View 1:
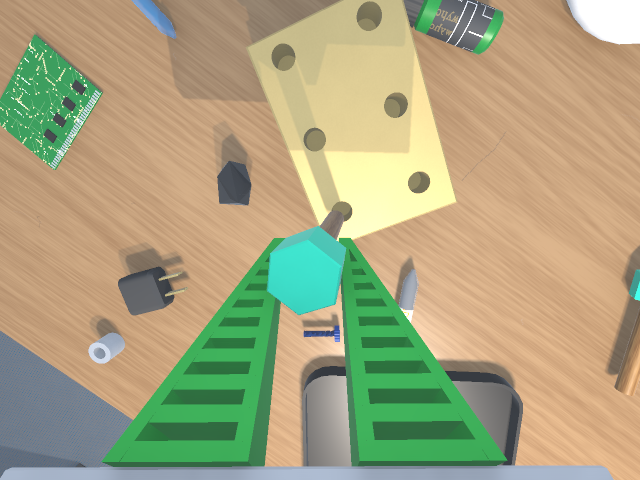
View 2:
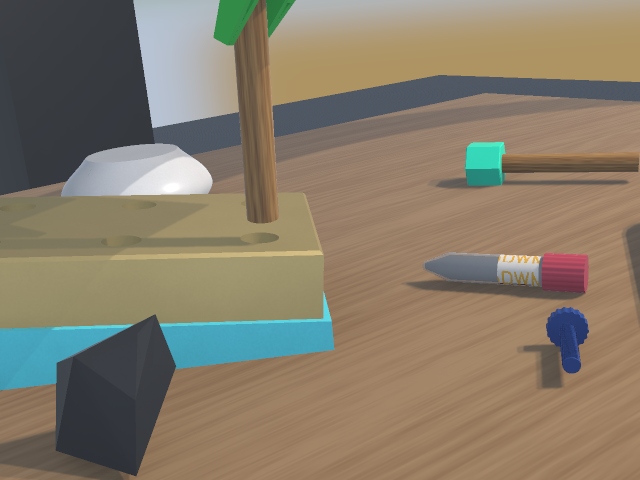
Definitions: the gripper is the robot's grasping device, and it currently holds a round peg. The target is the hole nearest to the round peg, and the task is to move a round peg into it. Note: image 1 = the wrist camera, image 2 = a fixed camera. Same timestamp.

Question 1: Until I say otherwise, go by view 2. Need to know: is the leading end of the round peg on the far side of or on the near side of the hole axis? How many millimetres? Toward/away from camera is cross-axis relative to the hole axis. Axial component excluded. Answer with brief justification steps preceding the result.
Tip at (263, 217), hole at (259, 237)
Gap along the axis ≈ 7.9 mm
Pushed straight in, it lands at (263, 241)
Its miss has a component of 4.1 px to the near side
Scale that way ≈ 0.88 px/mm
Offset = 4.1 / 0.88 = 4.7 mm
Final answer: Near side, 4.7 mm
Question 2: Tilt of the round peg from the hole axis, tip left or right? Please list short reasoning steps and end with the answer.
Tip at (263, 217)
50 mm back along its center line: (252, 56)
If it were straight, that would be at (260, 54)
The difference has a component of 8.0 px left
At about 3.42 px/mm, that's 8.0 / 3.42 = 2.3 mm
Its back end leans asin(2.3 / 50) = 3° that way, so its tip points right
Final answer: Right
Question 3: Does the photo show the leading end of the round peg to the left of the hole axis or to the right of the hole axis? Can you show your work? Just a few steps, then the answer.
Tip at (263, 217), hole at (259, 237)
Gap along the axis ≈ 7.9 mm
Pushed straight in, it lands at (263, 241)
Its miss has a component of 3.7 px right
Scale that way ≈ 3.15 px/mm
Offset = 3.7 / 3.15 = 1.2 mm
Final answer: Right
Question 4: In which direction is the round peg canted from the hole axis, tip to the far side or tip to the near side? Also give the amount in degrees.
Far side, 6°
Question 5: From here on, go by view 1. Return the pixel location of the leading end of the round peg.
(335, 219)
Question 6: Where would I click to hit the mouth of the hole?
(342, 211)
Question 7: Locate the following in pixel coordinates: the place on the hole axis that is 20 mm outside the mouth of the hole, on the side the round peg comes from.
(343, 218)
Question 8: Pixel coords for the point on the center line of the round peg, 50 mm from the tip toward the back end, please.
(321, 244)
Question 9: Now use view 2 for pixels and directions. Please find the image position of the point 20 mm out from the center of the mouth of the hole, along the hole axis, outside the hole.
(258, 176)
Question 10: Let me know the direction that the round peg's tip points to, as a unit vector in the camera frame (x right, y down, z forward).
[0.03, 0.92, 0.39]
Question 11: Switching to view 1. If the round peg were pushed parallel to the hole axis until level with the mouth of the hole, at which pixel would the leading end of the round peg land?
(335, 216)
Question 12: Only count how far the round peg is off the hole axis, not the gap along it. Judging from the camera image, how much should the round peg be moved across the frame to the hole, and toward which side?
3.9 mm toward the right
